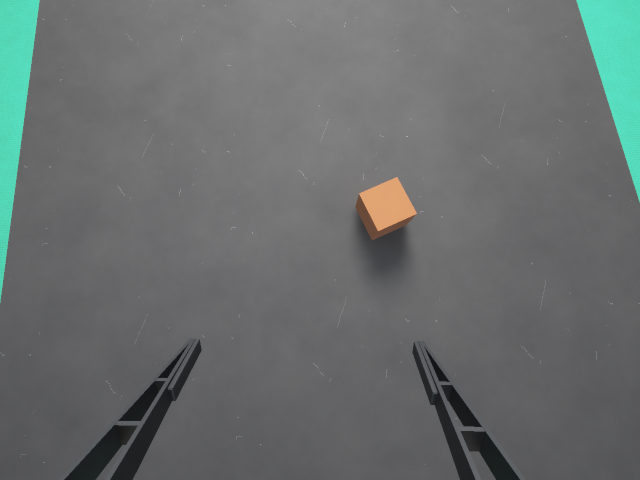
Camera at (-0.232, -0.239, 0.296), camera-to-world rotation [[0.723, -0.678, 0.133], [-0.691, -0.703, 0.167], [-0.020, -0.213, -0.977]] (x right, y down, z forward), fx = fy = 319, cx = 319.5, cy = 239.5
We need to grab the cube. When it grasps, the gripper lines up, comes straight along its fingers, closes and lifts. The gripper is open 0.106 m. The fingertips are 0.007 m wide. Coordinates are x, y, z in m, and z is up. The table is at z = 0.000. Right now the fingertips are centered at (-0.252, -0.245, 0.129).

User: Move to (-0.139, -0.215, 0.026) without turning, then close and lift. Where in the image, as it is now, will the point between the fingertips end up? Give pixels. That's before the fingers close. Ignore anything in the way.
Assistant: (384, 214)

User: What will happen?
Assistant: It's held firmly, and lifts cleanly.

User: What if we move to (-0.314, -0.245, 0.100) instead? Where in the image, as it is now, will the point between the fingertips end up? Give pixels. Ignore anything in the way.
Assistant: (229, 418)

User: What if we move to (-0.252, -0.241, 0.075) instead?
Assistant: (307, 332)

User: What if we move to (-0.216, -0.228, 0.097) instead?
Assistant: (333, 277)

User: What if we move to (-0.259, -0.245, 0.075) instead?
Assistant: (302, 344)

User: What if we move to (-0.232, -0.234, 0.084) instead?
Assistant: (321, 304)

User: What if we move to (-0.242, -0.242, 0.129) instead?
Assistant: (316, 328)

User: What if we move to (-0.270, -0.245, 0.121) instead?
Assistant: (281, 369)
